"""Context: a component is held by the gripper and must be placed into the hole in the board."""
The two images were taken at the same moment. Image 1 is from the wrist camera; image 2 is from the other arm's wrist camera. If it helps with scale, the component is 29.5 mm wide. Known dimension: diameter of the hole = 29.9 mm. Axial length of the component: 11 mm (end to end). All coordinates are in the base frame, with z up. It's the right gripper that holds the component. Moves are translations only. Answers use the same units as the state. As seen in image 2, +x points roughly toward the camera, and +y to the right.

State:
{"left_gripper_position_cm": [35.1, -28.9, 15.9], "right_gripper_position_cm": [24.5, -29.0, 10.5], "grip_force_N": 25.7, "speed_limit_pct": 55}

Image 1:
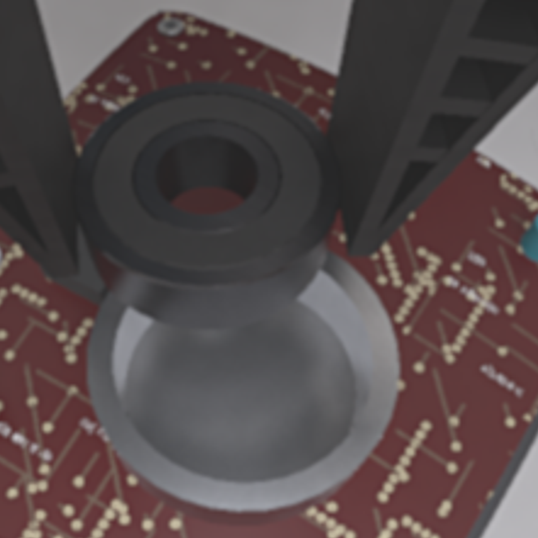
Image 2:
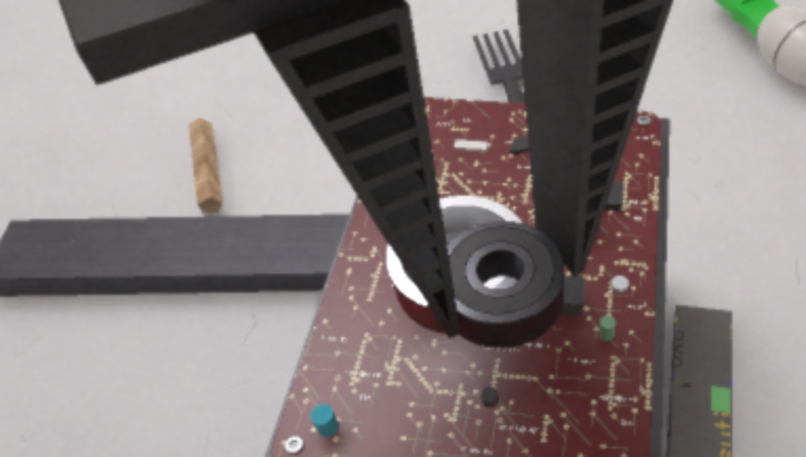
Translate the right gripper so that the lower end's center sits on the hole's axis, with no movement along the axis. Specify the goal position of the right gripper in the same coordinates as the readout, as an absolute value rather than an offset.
[22.9, -30.0, 10.5]
